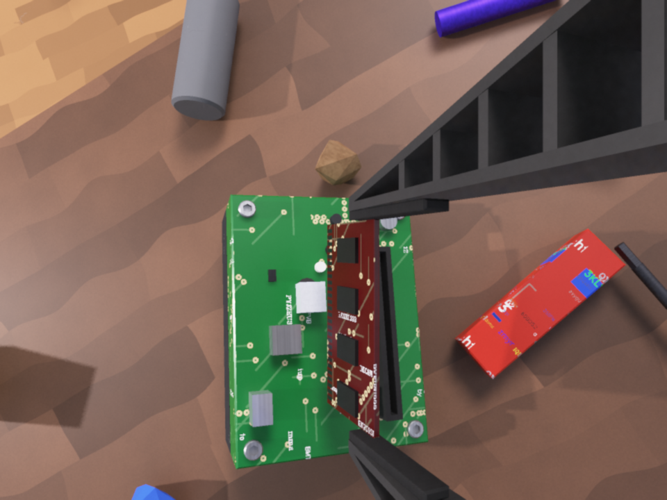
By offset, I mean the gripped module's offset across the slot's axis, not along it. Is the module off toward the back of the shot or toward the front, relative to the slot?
Toward the front
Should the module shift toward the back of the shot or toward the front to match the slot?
Toward the back
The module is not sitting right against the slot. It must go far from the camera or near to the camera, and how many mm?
Far from the camera, by 24.9 mm.
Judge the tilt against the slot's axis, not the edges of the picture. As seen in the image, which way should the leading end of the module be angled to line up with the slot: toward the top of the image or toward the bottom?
bottom
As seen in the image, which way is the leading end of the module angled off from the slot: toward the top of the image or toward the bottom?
top
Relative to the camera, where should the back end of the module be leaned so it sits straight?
Toward the camera
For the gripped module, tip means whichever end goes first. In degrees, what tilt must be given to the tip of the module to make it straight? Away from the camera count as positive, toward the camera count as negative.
+6°
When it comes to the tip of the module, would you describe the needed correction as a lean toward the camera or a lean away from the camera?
Away
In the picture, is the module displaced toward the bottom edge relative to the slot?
No
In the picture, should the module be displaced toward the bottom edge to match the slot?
Yes
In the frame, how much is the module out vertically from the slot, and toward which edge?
6.9 mm, toward the top edge
